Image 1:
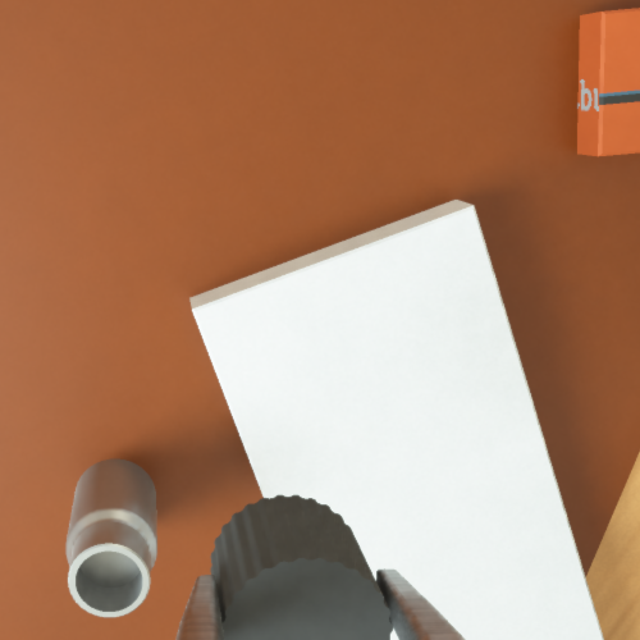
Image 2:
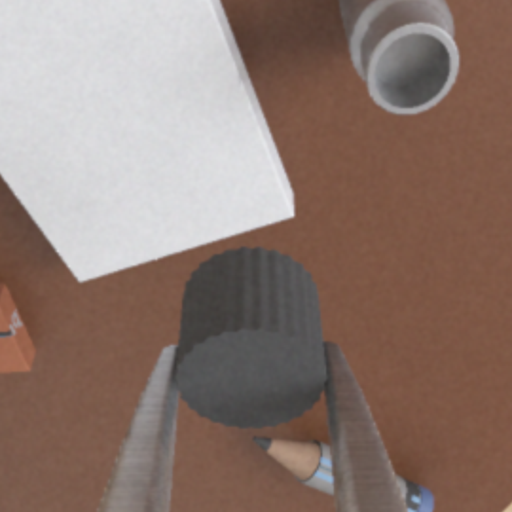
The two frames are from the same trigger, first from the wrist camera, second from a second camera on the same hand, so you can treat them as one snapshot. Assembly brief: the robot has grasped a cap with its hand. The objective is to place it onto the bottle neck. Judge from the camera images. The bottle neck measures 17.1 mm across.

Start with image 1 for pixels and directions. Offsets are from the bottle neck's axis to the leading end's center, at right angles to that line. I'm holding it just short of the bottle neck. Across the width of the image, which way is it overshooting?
To the right.
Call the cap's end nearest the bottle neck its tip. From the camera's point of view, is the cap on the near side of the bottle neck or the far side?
The near side.
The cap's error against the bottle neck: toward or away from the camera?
Toward
